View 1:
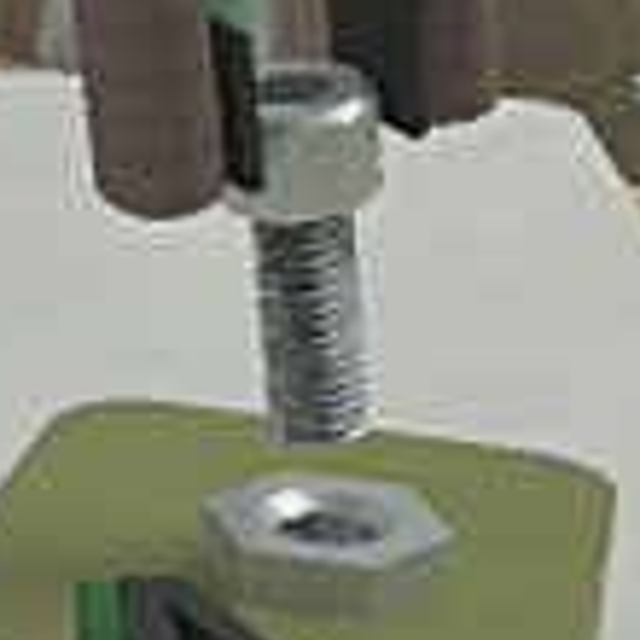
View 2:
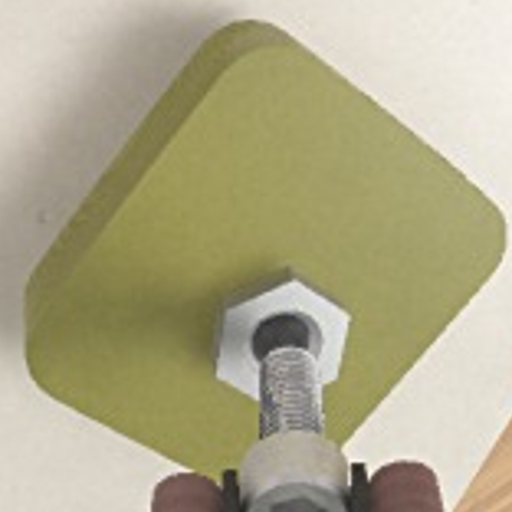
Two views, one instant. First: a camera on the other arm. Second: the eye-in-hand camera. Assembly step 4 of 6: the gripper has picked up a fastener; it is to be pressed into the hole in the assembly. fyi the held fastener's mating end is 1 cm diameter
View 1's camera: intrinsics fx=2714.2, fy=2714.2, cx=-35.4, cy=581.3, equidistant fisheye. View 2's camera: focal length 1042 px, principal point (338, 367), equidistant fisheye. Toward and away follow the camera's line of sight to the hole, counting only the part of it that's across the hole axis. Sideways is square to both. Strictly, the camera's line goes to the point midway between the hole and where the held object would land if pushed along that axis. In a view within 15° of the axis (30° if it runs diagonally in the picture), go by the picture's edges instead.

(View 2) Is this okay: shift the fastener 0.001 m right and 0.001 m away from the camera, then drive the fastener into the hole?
Not yet. Tilt the fastener's back end 13 degrees right, pivoting on its tip. Then make that move, and push it straight in.

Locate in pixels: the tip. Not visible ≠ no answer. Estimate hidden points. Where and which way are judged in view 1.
(319, 424)

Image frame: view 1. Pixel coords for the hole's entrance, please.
(328, 517)

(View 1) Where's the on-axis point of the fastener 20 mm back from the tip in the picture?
(303, 237)

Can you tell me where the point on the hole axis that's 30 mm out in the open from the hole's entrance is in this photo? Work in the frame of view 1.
(352, 220)

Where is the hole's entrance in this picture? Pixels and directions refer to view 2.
(283, 346)

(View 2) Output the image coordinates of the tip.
(288, 370)

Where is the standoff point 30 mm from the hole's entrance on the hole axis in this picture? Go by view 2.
(330, 445)

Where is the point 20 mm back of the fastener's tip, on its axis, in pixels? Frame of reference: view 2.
(293, 449)

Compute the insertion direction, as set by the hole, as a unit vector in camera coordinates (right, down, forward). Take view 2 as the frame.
[-0.28, -0.50, 0.82]

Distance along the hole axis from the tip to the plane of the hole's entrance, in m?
0.009 m

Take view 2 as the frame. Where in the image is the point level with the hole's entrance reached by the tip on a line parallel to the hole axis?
(275, 342)

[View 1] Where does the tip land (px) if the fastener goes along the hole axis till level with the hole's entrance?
(311, 515)

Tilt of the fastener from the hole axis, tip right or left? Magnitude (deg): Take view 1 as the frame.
8 degrees right

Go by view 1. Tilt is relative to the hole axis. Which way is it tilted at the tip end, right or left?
right
